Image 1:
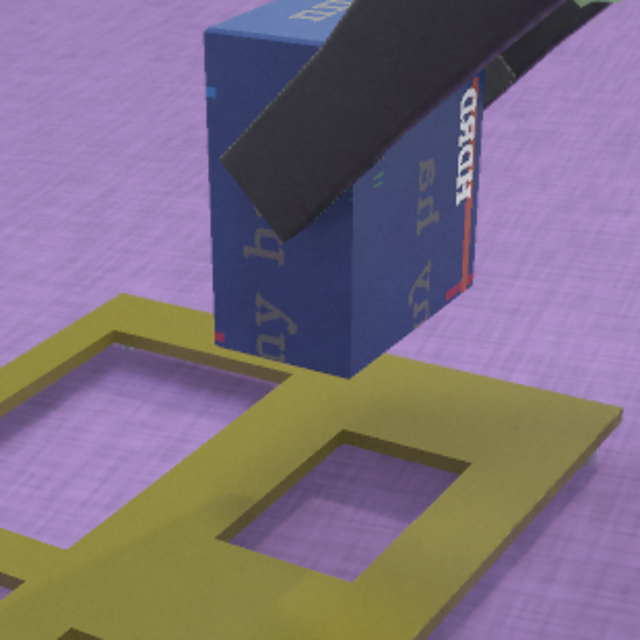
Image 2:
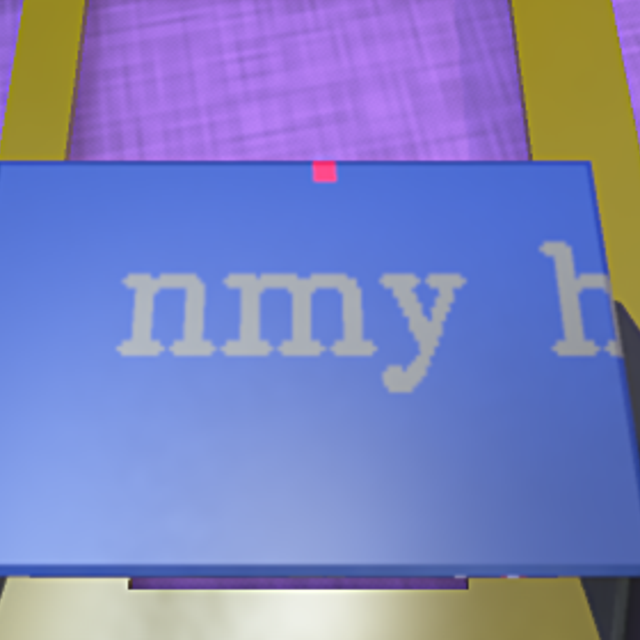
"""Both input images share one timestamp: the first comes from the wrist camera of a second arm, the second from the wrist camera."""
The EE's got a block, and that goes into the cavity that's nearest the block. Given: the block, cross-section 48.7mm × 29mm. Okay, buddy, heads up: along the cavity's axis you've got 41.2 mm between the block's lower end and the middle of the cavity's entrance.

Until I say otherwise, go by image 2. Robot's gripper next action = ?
It's lined up and straight, so slide it straight in.
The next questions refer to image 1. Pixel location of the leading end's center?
(348, 317)
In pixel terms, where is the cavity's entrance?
(346, 499)
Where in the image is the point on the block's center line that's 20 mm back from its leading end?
(349, 217)
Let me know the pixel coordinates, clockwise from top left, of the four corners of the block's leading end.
(220, 347), (346, 263), (468, 288), (349, 379)
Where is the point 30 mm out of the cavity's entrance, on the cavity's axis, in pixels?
(345, 369)
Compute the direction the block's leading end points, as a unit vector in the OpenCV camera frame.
[0.04, 0.84, 0.54]
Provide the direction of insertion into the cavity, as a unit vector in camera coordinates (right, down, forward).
[0.07, 0.83, 0.55]
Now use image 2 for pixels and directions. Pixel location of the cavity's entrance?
(297, 471)
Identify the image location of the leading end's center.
(293, 440)
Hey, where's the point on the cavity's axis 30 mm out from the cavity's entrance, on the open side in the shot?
(292, 448)
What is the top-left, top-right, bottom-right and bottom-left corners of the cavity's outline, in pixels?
(144, 366), (451, 364), (469, 589), (127, 589)
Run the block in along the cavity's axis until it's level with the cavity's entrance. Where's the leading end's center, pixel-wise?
(300, 474)
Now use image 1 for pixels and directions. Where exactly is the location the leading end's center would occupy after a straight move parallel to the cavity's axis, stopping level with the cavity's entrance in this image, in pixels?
(349, 499)
